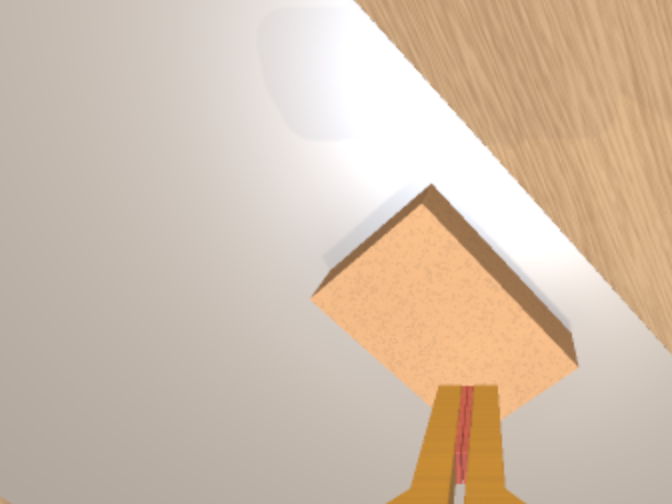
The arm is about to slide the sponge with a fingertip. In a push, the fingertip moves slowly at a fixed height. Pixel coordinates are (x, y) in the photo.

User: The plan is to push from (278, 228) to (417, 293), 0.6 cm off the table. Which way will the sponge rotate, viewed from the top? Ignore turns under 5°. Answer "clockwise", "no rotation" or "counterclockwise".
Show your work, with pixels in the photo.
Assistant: In the photo, it goes mostly right.
The center of mass is at (451, 317). Projected to the push's height, it's at (452, 308).
The push's line passes through the center of mass.
Pushing right, through the center of mass, slides it with almost no turn.
Answer: no rotation
